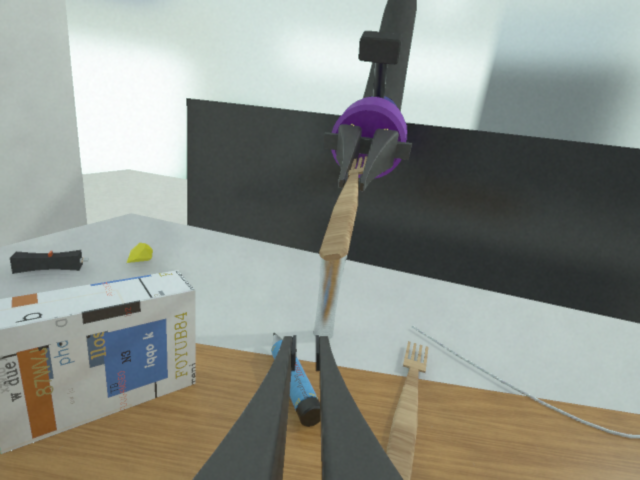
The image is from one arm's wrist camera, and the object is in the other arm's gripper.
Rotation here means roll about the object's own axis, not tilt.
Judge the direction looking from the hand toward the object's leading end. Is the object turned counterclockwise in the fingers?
No

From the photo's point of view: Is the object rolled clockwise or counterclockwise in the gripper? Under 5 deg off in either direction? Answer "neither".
Counterclockwise

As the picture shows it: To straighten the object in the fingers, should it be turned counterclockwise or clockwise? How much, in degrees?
Clockwise, 19.9 deg

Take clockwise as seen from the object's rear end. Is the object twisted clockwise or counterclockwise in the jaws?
Clockwise
